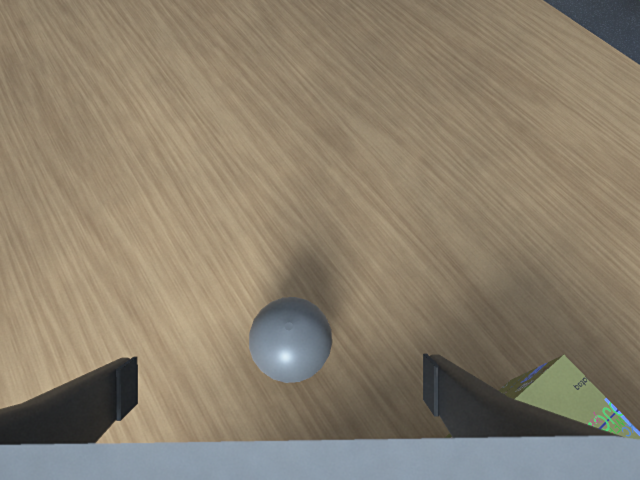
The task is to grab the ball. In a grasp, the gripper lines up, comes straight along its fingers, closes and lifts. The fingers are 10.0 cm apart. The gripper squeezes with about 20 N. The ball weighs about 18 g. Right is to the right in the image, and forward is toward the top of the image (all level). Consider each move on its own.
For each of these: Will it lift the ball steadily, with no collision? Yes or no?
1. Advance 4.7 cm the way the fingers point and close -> Yes
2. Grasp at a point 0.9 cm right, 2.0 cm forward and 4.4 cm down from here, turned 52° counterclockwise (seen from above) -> Yes
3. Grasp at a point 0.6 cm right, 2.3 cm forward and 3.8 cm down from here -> Yes
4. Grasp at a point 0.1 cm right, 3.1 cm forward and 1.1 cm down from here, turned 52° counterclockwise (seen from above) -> No
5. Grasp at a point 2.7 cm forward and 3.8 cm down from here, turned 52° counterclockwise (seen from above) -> Yes
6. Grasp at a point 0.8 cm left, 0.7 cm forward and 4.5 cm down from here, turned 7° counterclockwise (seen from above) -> No
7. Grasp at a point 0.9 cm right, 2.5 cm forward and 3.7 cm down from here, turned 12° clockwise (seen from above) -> Yes
